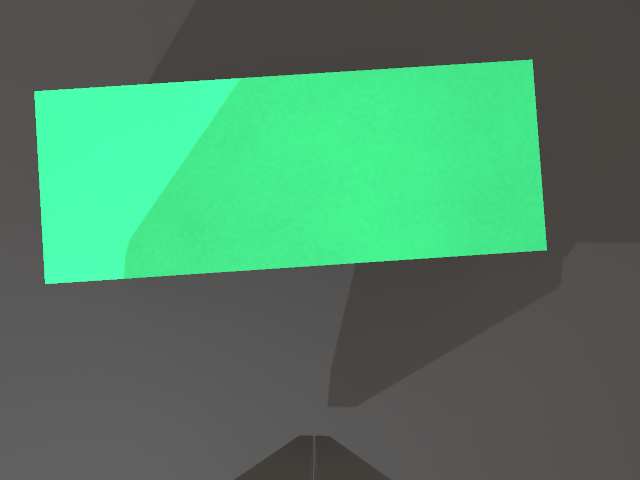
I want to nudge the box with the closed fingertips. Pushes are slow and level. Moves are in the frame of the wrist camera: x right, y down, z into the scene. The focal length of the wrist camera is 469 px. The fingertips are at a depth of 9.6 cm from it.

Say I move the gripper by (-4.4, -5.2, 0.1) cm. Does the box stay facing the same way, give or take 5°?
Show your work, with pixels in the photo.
The push goes from (313, 451) to (101, 195).
In the photo, it goes mostly up.
The center of mass is at (295, 184).
The push's line passes left of the center of mass.
Pushing up, left of the center of mass, turns it clockwise.
Answer: No.

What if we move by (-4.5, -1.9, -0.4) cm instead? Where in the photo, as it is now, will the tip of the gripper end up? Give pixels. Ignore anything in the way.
(82, 365)

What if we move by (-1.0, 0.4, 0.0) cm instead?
(267, 470)
